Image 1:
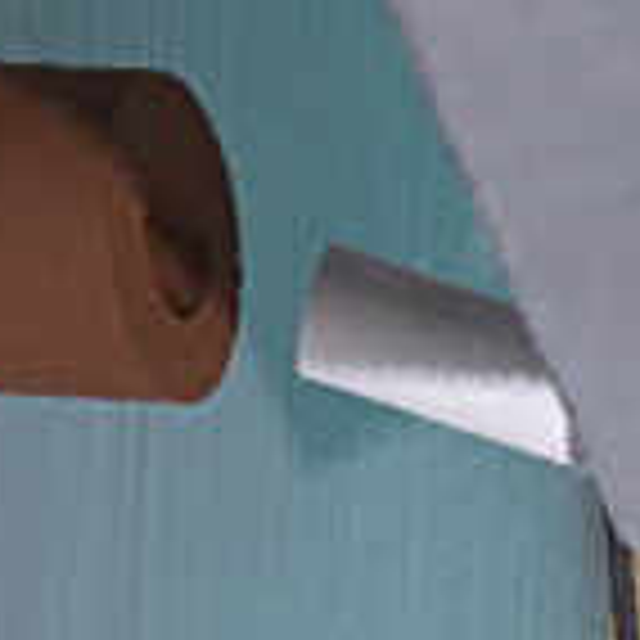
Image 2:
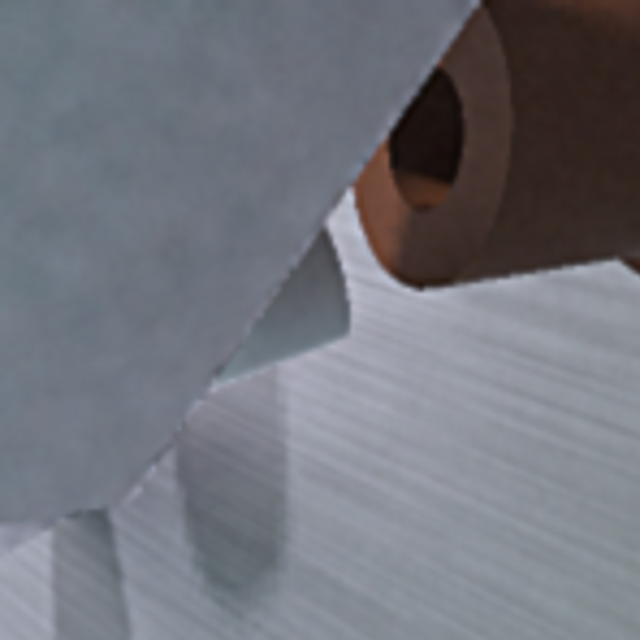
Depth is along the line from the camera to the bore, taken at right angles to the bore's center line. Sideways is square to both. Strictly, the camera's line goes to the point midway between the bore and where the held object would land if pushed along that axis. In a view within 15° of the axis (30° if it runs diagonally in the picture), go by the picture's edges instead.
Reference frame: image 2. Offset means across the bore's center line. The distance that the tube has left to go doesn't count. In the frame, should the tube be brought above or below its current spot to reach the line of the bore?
Above
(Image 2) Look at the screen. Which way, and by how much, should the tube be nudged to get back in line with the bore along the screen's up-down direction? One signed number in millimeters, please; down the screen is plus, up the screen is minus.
-6.5 mm
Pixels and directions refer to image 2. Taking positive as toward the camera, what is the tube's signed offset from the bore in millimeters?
-2.4 mm
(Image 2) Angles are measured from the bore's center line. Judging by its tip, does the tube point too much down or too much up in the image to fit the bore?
up
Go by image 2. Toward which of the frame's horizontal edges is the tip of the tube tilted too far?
Toward the top edge
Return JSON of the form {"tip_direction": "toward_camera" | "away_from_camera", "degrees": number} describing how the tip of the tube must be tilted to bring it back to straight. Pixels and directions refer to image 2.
{"tip_direction": "away_from_camera", "degrees": 16}
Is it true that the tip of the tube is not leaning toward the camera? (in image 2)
No
